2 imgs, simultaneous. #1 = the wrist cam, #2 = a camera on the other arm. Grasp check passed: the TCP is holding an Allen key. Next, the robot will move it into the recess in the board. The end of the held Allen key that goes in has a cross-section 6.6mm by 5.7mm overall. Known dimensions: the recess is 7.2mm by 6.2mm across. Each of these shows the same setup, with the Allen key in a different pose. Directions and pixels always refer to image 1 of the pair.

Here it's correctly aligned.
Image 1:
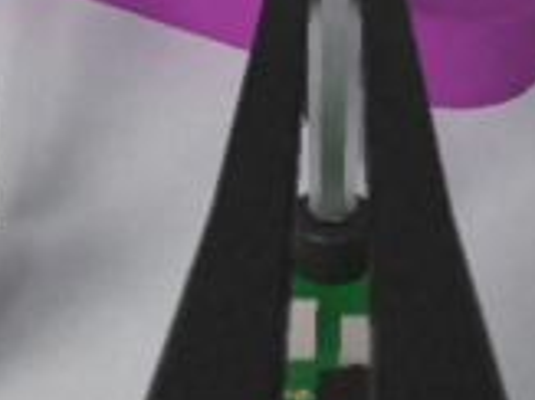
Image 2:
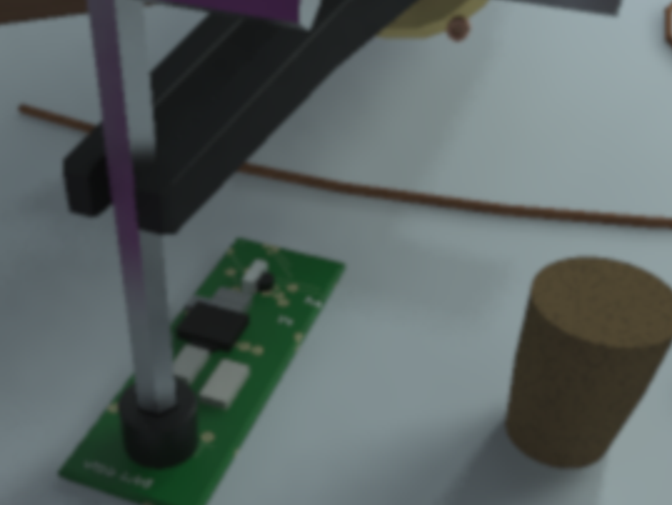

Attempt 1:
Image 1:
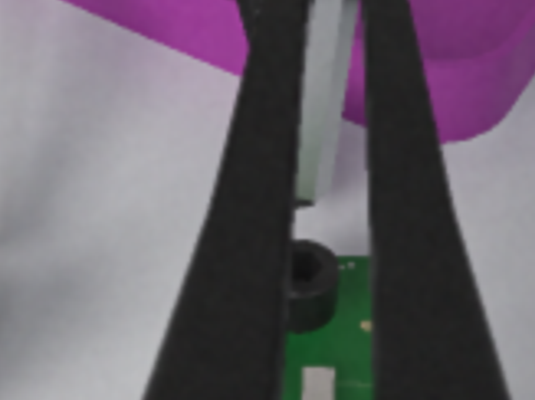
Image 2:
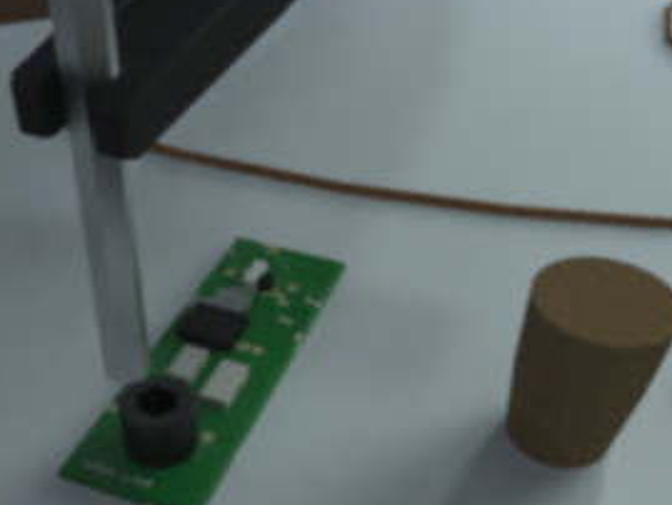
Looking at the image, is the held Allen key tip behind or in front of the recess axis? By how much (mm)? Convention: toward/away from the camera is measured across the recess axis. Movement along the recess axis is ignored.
Behind, 6 mm

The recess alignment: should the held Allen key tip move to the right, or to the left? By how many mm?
Left, 1 mm

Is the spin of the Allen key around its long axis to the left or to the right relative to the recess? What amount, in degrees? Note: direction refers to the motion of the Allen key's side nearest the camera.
Left, 13°

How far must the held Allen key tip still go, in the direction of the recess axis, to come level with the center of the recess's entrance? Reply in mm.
11 mm

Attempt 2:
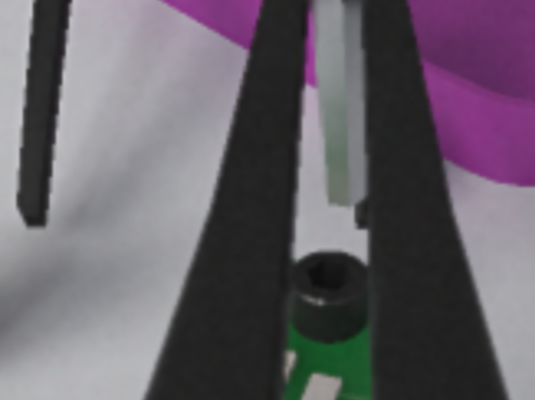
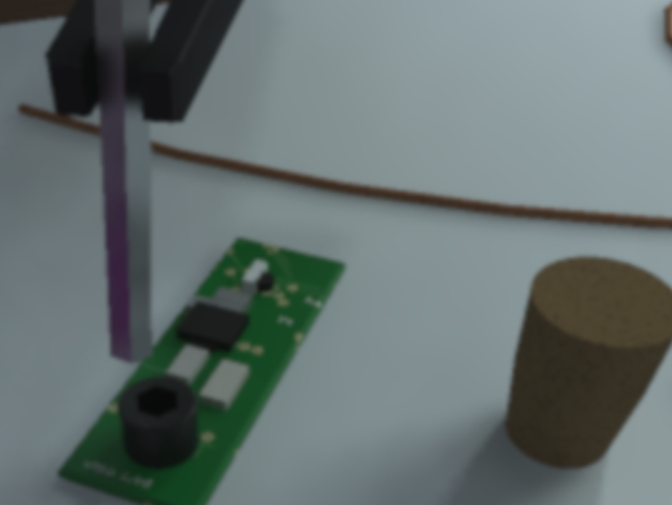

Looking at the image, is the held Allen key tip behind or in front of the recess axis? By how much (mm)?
Behind, 4 mm

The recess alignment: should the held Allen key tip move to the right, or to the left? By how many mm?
Left, 2 mm

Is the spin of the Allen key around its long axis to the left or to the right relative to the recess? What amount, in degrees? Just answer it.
Left, 1°

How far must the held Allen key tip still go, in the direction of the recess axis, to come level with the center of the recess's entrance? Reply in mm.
13 mm
